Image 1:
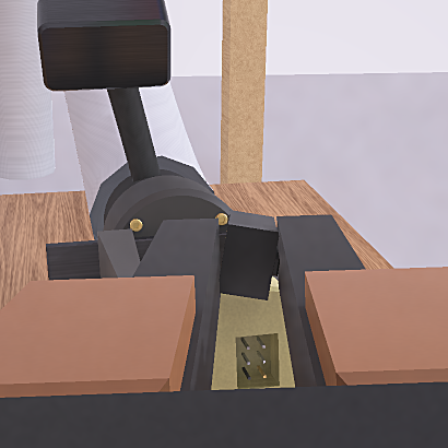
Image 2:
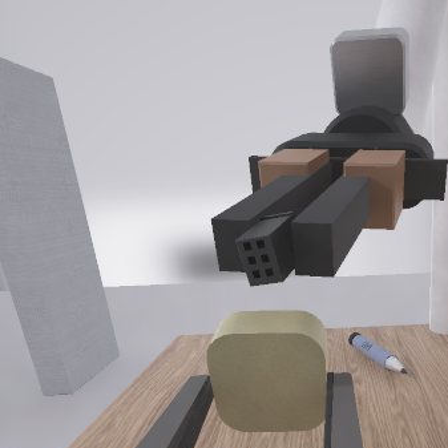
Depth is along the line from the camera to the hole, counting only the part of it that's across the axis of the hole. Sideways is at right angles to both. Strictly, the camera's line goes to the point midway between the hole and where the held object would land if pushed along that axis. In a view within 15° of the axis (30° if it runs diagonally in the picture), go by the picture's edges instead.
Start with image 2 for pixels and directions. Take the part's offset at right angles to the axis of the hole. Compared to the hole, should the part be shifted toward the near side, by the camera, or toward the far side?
Toward the far side, 31.6 mm.

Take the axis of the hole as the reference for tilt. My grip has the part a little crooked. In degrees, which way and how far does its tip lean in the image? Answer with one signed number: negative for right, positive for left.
11°

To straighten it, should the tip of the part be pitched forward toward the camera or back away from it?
The tip should be pitched forward toward the camera.

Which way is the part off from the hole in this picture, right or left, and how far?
Left, 10.6 mm
